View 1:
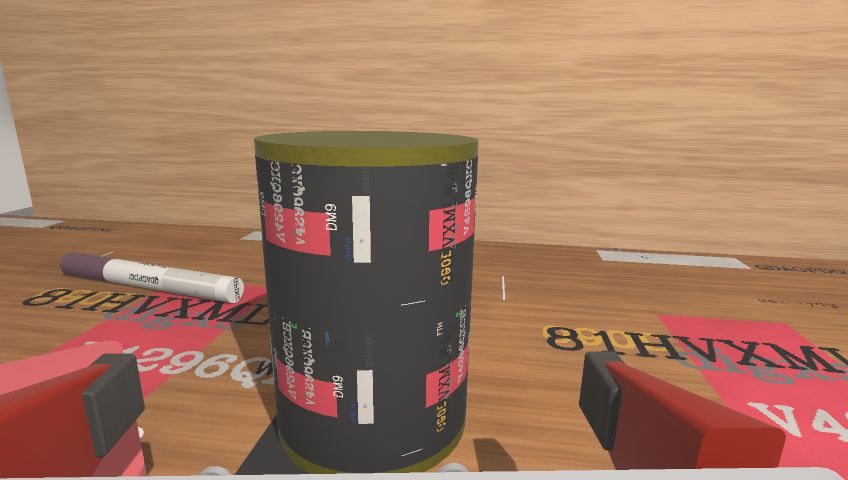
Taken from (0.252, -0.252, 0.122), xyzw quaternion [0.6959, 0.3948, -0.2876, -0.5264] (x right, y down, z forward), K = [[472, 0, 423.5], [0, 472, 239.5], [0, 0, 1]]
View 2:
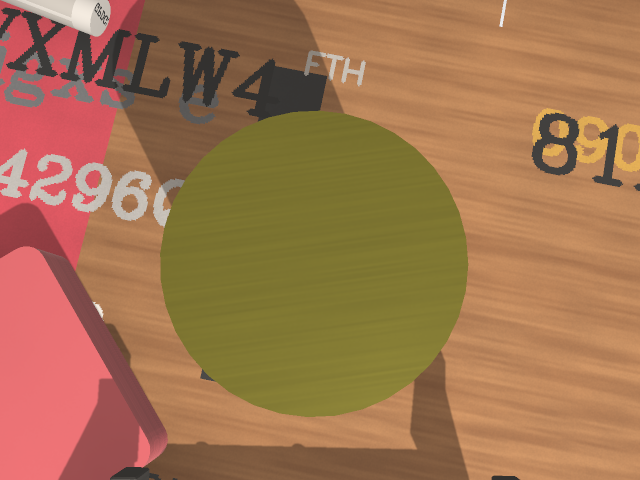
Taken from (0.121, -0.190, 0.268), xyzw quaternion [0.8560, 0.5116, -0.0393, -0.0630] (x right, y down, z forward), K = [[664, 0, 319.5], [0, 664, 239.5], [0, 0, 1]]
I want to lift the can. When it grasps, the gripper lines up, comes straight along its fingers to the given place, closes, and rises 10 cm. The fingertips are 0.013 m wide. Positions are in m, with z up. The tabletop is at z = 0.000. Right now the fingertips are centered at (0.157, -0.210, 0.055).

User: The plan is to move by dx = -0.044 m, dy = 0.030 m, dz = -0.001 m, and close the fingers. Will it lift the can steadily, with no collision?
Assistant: Yes

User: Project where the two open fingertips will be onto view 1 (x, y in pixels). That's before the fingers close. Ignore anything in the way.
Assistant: (234, 299) and (540, 299)

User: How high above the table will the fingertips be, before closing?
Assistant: 0.054 m
